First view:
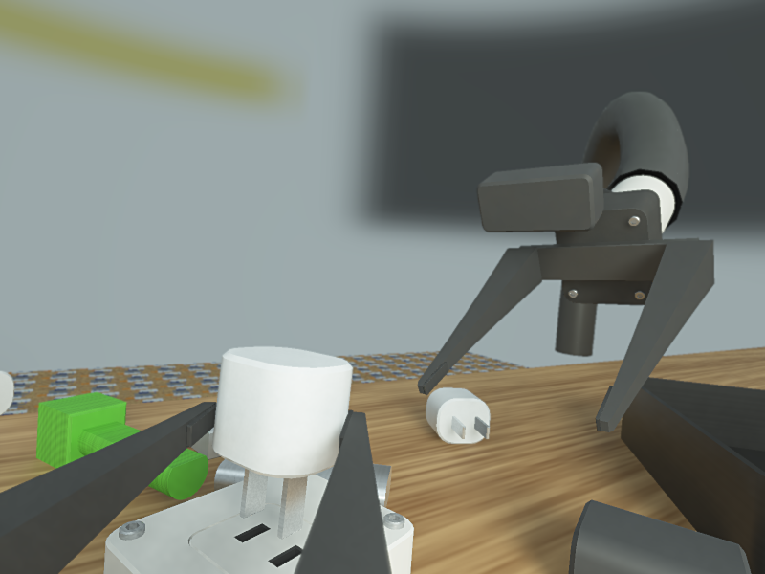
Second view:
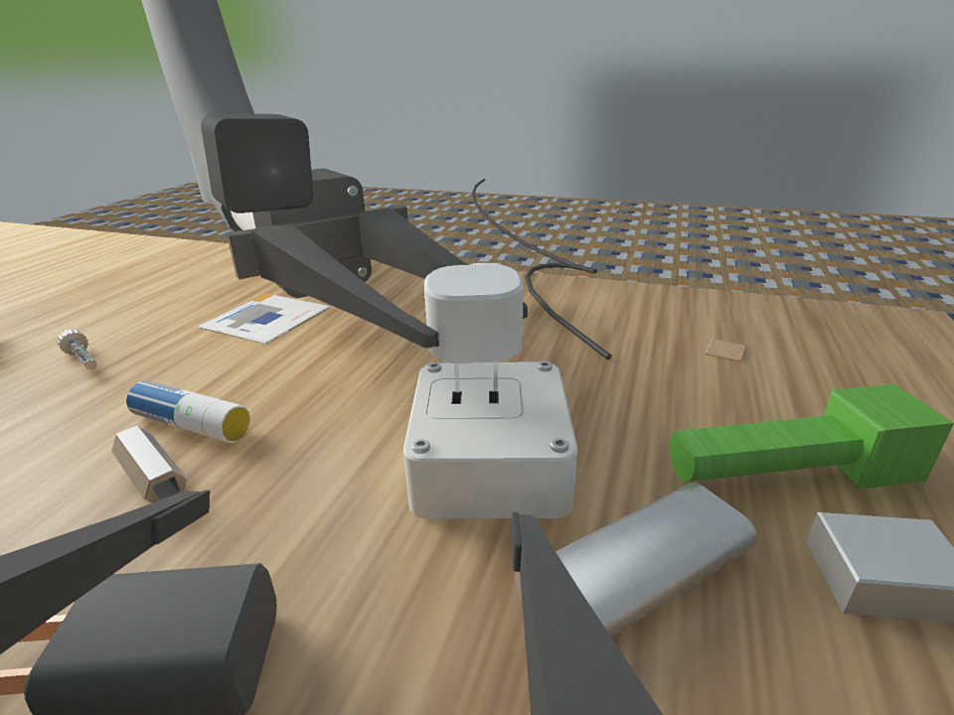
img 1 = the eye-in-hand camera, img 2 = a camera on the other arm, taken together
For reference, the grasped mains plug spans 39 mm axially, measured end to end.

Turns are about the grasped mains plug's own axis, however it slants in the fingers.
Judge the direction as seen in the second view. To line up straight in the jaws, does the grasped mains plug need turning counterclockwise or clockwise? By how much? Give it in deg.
32 degrees counterclockwise
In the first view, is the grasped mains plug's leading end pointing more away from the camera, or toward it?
away
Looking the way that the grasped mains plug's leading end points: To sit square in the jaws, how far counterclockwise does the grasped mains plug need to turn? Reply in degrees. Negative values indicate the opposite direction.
32
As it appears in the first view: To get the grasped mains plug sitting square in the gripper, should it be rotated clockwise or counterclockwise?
counterclockwise
